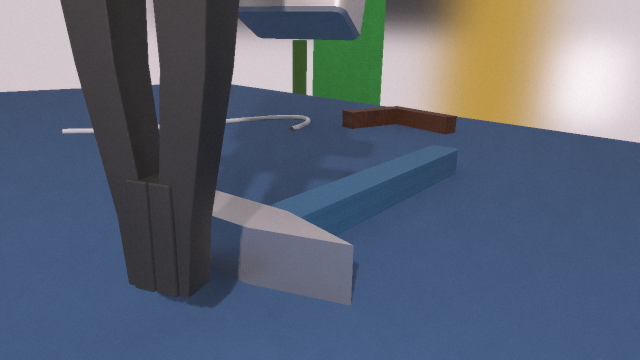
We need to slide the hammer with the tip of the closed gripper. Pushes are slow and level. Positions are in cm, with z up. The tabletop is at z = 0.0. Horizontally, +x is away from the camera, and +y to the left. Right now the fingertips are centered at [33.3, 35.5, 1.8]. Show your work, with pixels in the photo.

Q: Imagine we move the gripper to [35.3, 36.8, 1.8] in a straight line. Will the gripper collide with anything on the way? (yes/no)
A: Path of the gripper's tip: [169, 282] to [148, 255]
Height above the table: 1.8 cm to 1.8 cm
Nothing is in the way.
Answer: no
